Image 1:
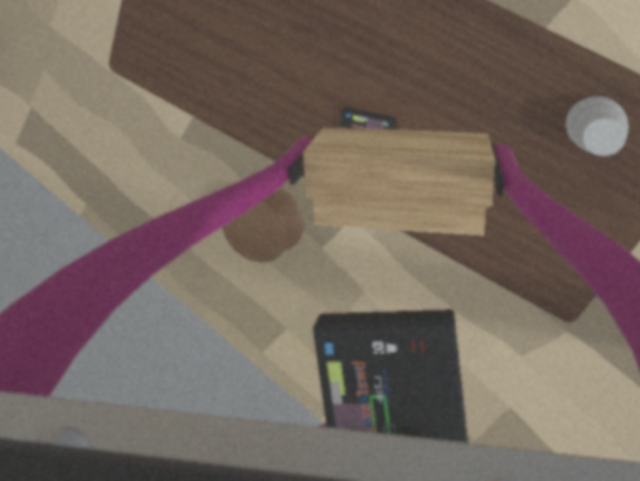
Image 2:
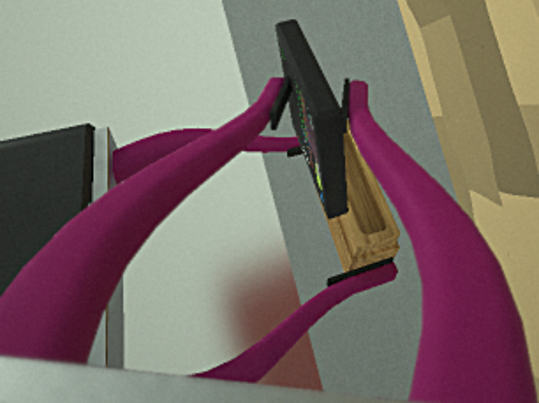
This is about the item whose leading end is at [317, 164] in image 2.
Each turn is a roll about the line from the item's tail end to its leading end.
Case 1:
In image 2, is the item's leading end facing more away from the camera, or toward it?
away

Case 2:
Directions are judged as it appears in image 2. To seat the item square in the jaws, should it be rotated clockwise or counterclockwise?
clockwise
